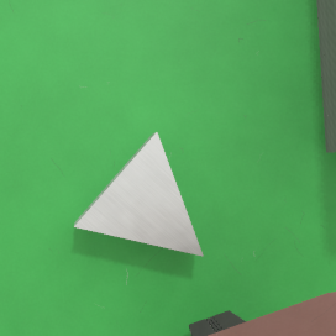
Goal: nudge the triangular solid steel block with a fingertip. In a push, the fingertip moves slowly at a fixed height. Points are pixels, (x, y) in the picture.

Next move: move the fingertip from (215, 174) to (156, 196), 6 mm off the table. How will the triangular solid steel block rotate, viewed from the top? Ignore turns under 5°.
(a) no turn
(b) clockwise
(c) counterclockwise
a
